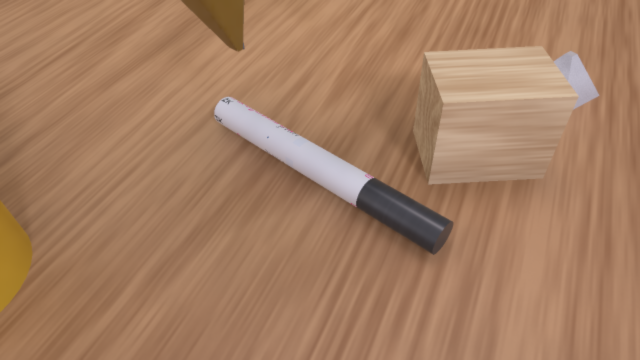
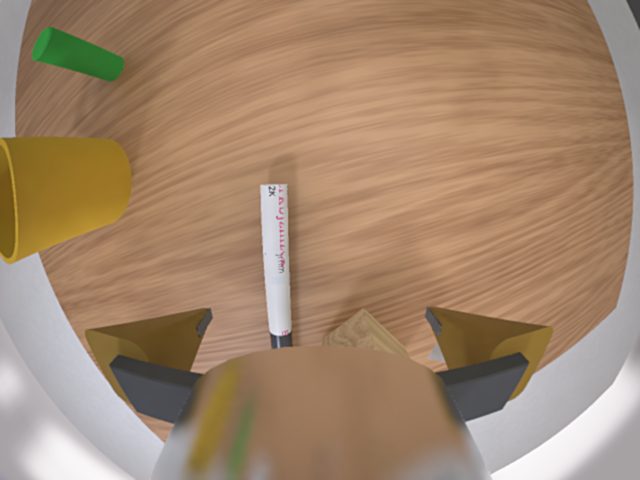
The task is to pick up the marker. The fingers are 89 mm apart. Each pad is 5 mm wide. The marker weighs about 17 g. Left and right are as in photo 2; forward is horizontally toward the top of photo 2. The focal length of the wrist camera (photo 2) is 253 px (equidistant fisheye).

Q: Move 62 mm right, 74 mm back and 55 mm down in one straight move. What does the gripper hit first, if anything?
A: The block
